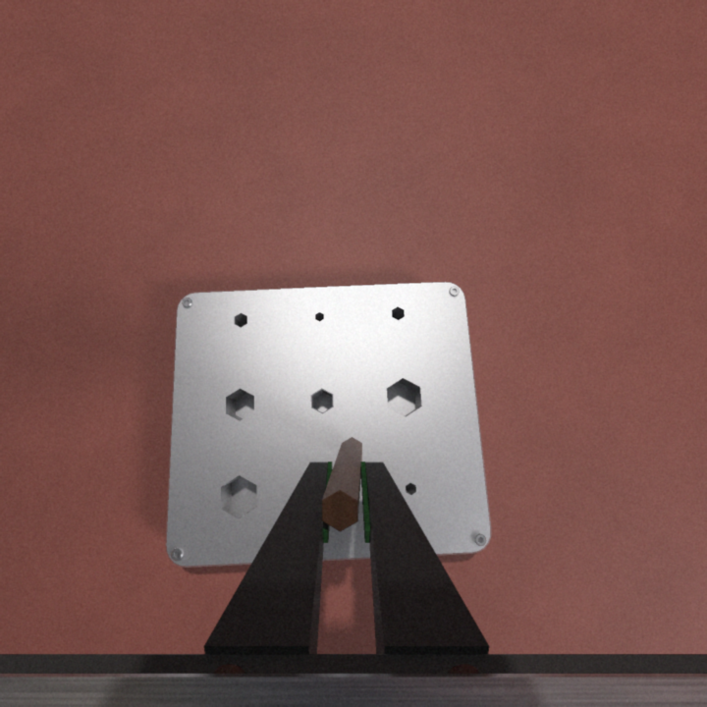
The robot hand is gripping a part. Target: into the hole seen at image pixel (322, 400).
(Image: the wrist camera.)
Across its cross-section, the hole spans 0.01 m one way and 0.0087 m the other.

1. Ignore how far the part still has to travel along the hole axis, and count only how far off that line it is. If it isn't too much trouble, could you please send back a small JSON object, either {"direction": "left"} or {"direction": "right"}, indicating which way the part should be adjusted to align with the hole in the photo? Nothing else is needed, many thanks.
{"direction": "left"}

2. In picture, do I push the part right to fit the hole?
No

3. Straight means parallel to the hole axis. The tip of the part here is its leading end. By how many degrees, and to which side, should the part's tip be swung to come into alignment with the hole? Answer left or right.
3 degrees, left

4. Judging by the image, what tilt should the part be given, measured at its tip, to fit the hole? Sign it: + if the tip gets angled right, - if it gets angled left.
-3°

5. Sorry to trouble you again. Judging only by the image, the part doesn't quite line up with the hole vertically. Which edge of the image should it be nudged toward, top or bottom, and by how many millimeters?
Top, 19.8 mm

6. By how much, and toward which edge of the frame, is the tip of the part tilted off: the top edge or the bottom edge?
10° toward the top edge

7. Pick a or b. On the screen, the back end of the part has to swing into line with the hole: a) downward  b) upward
b
